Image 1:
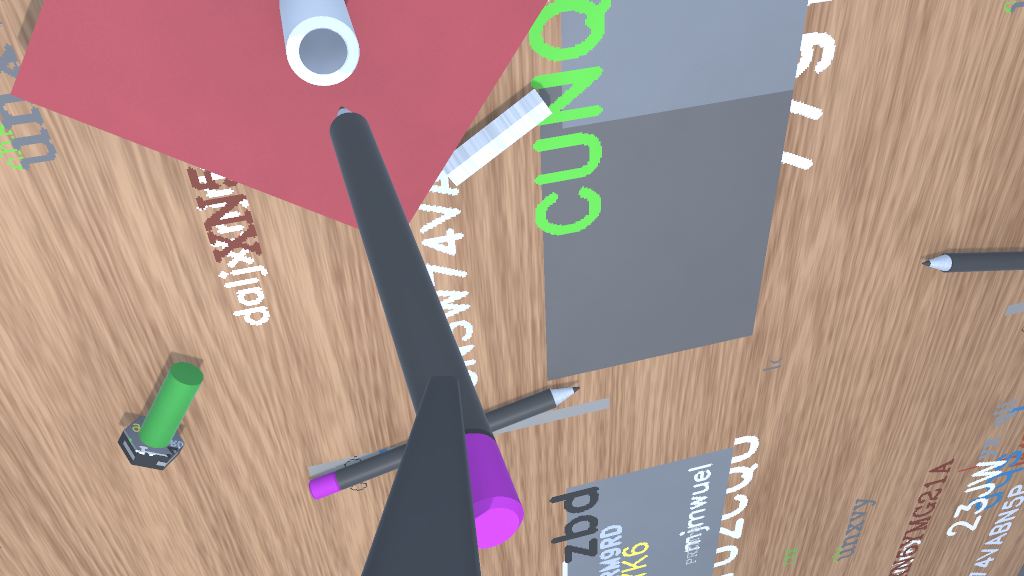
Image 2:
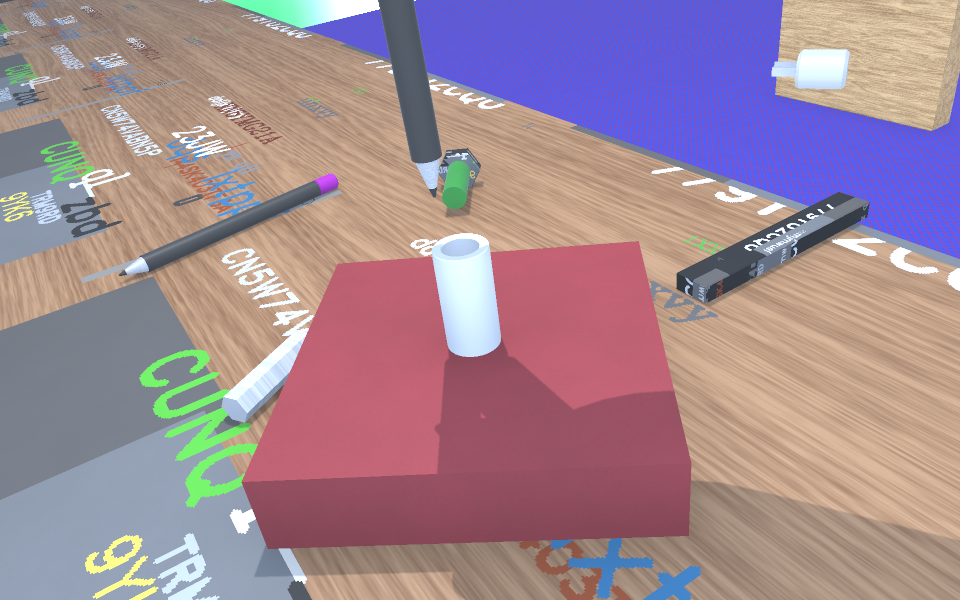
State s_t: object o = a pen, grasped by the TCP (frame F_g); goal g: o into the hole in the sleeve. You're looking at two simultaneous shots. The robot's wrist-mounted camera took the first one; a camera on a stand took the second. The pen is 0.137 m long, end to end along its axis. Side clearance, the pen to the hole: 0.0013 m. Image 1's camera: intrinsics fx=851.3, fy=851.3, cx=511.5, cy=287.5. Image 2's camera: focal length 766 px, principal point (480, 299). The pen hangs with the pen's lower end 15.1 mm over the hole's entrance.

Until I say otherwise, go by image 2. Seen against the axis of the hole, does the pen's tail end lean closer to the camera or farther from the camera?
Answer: Closer
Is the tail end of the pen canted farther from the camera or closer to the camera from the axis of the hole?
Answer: Closer
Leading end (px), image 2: (434, 196)
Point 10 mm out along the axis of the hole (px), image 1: (327, 67)
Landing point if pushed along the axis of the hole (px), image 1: (335, 84)
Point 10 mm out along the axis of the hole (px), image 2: (455, 218)
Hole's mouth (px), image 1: (323, 52)
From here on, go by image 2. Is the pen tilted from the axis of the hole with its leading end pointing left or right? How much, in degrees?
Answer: 2° right
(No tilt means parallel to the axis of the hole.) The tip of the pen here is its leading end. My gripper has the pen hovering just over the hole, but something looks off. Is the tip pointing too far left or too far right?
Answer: Too far right.
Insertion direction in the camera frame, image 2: [0.12, 0.84, 0.53]
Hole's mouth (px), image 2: (460, 246)
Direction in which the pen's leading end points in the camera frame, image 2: [0.14, 0.82, 0.55]
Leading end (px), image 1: (341, 108)
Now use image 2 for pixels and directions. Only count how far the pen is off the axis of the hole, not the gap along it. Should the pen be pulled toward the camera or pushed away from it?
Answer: pulled
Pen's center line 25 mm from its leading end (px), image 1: (357, 151)
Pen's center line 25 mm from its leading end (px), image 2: (419, 122)
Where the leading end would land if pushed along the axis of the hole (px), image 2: (441, 238)
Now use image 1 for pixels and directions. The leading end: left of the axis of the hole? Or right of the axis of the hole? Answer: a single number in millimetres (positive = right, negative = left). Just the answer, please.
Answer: +1
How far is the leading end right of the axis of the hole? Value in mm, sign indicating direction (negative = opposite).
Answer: +1
